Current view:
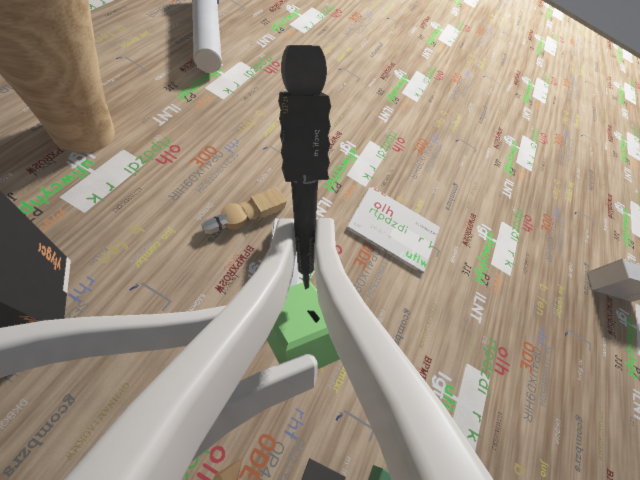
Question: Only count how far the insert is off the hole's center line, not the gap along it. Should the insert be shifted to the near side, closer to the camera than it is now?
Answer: Yes
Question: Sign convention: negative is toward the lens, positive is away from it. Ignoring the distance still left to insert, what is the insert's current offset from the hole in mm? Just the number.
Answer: 6.0
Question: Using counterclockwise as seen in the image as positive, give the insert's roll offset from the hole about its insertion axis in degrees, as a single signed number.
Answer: -17
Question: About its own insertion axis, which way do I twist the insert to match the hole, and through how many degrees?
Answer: Counterclockwise, through 17 degrees.
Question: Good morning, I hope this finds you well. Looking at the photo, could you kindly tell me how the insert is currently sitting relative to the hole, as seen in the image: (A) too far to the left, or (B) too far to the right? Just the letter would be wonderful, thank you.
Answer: A
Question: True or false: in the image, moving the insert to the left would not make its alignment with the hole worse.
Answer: False
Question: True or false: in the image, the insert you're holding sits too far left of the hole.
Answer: True
